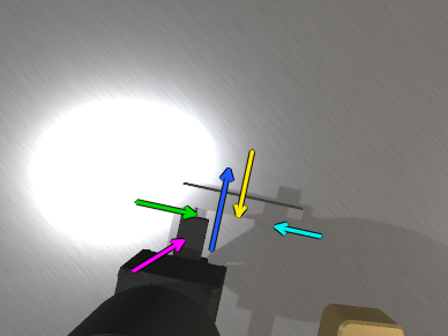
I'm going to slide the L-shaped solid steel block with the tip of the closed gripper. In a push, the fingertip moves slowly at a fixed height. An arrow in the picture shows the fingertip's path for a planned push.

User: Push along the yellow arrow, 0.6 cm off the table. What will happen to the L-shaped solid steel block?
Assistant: It slides, and turns clockwise by about 20° (seen from above).
